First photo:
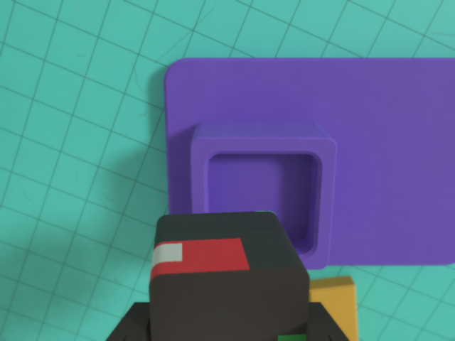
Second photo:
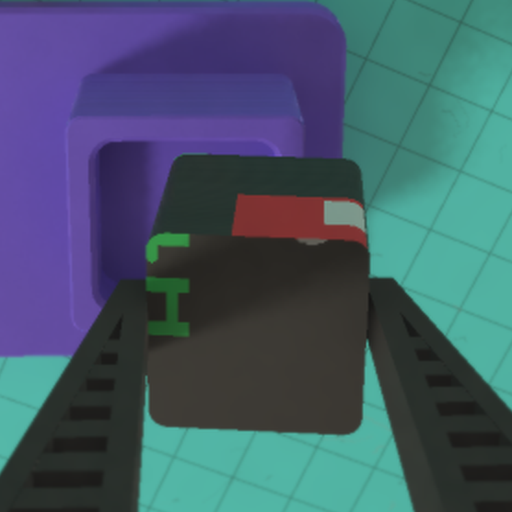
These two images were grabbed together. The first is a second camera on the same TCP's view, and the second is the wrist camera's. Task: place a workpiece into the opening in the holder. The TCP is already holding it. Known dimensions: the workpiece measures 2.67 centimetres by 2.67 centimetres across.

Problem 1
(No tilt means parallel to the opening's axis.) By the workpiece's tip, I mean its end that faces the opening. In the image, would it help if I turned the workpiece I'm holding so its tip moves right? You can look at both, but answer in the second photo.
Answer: No

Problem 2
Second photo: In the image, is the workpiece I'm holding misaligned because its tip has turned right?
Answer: Yes

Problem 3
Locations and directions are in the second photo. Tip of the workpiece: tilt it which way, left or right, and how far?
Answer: 6° to the left

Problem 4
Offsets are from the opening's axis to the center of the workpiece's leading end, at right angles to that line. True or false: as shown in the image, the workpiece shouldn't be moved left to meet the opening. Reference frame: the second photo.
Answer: False

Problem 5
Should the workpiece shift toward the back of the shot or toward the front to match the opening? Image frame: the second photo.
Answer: Toward the back

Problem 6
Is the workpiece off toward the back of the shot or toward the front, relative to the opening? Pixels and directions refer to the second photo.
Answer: Toward the front

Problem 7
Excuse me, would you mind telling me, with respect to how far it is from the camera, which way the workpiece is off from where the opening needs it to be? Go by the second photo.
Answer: Too near the camera
